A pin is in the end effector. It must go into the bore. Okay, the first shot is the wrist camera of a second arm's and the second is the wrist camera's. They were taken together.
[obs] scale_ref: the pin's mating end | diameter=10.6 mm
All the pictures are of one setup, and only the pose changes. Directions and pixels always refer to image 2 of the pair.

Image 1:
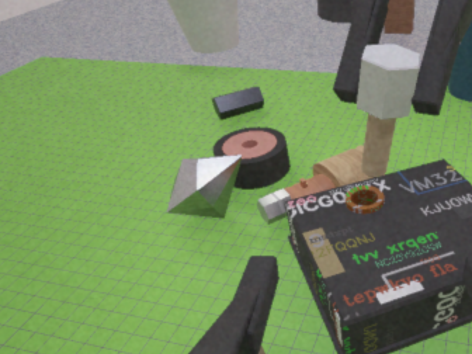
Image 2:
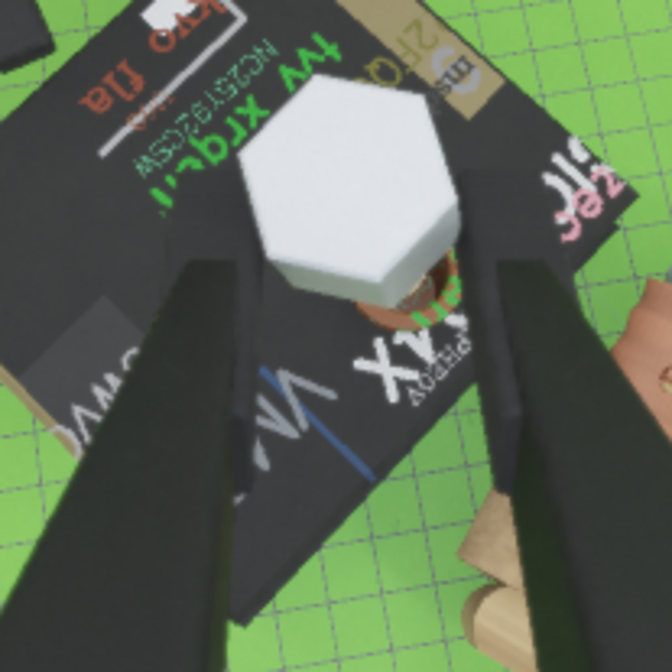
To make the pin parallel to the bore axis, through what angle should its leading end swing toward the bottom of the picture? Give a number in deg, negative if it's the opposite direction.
1

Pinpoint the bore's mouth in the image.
(406,268)

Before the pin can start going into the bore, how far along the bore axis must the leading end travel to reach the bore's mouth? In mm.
12 mm

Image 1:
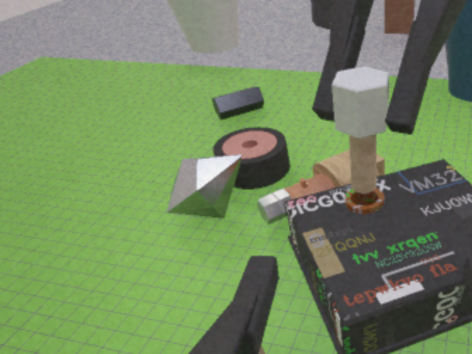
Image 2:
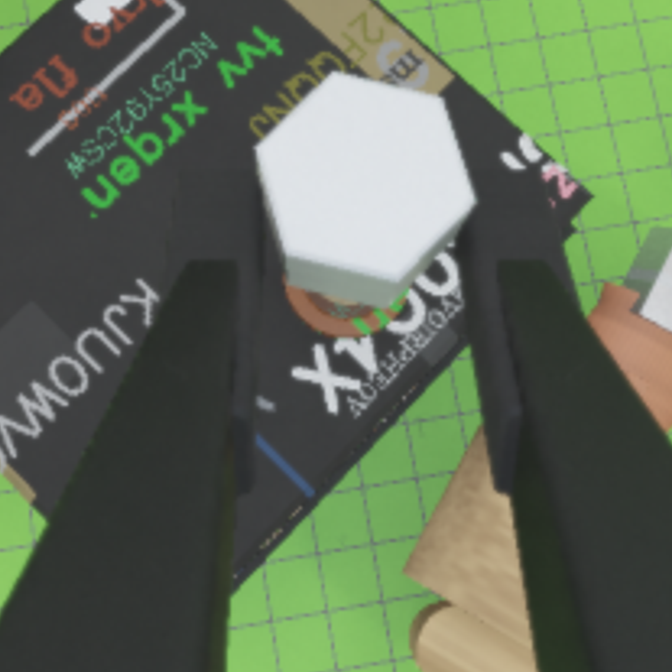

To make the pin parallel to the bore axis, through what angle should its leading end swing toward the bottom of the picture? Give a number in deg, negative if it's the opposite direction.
0

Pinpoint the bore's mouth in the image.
(347,272)

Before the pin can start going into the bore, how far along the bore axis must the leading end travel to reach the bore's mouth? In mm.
5 mm

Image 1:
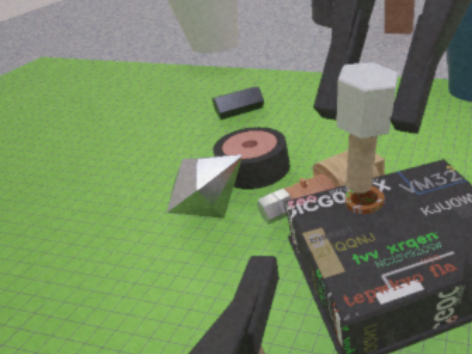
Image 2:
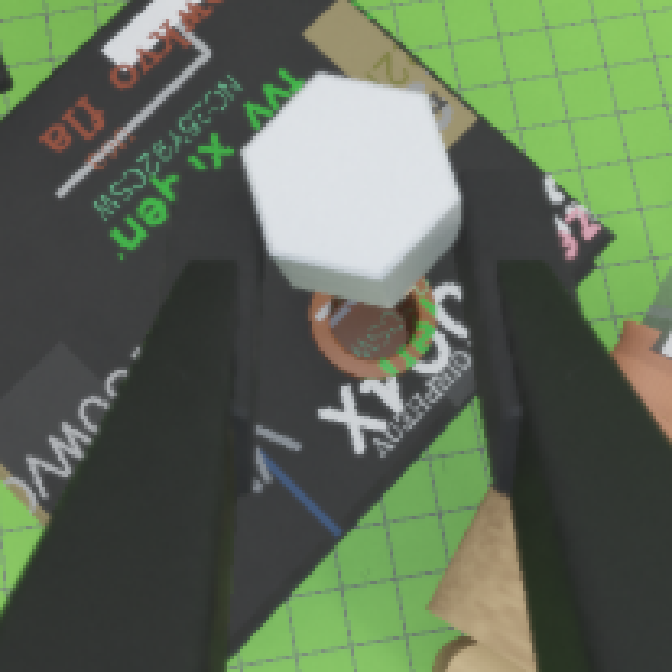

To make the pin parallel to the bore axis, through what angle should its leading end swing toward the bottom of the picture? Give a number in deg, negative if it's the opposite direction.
0

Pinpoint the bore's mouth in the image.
(373,314)

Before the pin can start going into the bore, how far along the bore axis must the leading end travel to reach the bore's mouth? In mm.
8 mm
